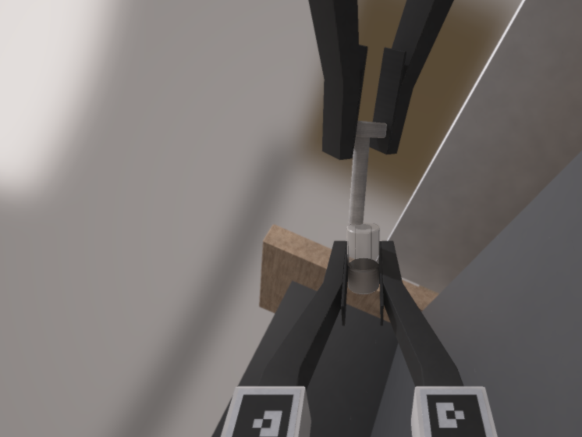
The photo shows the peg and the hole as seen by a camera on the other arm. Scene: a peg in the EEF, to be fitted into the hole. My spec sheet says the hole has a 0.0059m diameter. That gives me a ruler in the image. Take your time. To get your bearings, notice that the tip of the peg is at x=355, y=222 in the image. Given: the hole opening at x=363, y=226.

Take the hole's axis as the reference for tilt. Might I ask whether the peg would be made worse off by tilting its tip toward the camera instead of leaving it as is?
Yes

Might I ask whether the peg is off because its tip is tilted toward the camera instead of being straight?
Yes

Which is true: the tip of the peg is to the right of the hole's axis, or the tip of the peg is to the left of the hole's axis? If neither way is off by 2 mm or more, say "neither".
Left

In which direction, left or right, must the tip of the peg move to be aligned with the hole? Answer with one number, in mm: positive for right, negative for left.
2.6

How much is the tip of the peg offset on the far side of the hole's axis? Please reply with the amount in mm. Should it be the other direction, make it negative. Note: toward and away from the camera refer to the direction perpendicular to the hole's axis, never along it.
3.0

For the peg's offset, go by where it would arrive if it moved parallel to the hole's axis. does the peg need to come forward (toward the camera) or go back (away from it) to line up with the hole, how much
forward, 3.0 mm

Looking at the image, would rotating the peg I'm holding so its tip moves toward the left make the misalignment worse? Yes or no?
Yes

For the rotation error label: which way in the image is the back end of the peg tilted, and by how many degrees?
Right, 5°

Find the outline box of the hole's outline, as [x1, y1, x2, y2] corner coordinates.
[354, 224, 371, 229]

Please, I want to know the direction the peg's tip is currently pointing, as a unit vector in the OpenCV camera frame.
[-0.08, 0.96, 0.28]

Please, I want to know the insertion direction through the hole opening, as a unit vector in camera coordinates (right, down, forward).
[0.00, 0.93, 0.37]

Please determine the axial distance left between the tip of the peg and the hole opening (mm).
0.5 mm

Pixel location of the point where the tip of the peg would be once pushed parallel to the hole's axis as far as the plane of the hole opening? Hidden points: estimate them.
x=355, y=223

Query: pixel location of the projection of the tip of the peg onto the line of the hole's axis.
x=363, y=225
